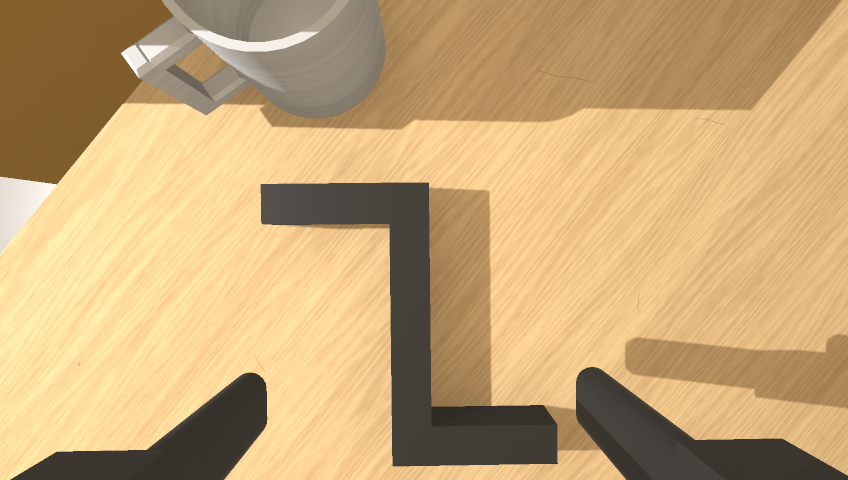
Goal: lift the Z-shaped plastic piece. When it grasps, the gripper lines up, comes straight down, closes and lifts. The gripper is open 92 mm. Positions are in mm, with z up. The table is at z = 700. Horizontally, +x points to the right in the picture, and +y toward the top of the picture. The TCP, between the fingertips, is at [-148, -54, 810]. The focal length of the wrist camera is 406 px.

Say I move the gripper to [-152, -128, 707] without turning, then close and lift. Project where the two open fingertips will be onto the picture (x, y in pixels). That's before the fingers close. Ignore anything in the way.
[331, 456] and [495, 453]

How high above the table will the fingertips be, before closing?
7 mm

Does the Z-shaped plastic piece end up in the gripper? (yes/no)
no
